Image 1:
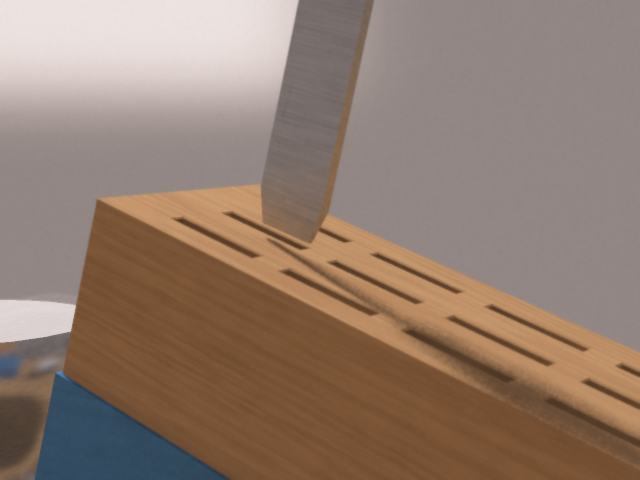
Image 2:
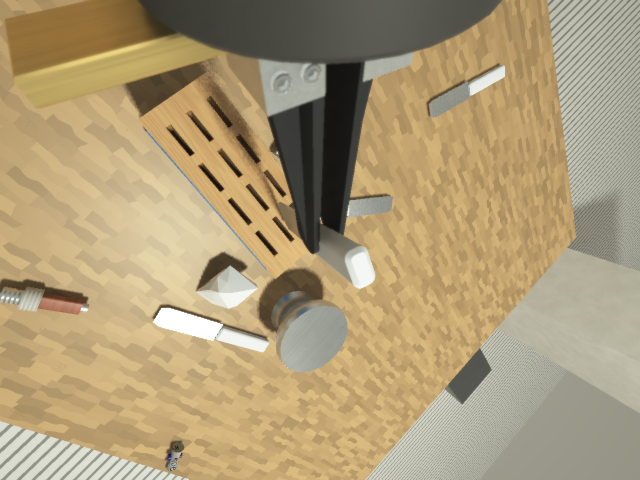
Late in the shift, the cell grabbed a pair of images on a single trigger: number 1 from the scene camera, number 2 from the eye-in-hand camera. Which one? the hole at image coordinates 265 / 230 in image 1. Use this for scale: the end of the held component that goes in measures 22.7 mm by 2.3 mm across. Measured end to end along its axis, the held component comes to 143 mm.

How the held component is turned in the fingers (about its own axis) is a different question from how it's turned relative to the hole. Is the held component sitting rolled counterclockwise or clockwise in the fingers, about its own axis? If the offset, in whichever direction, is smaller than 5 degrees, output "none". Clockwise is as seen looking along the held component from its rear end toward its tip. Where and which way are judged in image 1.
none

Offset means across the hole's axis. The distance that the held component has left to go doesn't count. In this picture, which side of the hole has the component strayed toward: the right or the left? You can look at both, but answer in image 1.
It has strayed toward the right.

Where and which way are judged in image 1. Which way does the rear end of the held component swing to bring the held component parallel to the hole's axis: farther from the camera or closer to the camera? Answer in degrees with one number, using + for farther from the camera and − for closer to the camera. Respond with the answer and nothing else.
-6.1

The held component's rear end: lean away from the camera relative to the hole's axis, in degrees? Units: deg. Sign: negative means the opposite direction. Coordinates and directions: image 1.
6.1

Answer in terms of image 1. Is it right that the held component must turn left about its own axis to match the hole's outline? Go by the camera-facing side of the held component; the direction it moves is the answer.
no

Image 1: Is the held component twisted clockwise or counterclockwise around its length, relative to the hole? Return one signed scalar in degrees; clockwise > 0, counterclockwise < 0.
15.1

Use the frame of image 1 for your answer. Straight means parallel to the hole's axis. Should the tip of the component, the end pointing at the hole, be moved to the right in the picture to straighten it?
No

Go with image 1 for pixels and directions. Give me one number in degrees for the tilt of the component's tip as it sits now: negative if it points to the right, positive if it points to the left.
-2.0°

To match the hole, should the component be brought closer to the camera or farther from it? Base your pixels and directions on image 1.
Farther

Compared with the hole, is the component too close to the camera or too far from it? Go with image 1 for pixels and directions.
Too close
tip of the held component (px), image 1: x=286, y=233
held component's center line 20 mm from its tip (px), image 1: x=304, y=146
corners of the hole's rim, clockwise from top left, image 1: x=222, y=212, x=233, y=211, x=310, y=247, x=299, y=249
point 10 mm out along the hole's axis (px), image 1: x=275, y=190
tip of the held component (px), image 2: x=282, y=214
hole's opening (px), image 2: x=283, y=229
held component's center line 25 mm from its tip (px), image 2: x=290, y=219
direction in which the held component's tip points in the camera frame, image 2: [-0.32, -0.22, 0.92]
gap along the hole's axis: 4 mm
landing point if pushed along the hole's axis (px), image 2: x=281, y=214
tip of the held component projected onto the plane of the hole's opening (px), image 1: x=282, y=248

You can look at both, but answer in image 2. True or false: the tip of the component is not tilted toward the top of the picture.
False

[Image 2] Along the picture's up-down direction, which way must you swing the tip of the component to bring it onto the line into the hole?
Downward
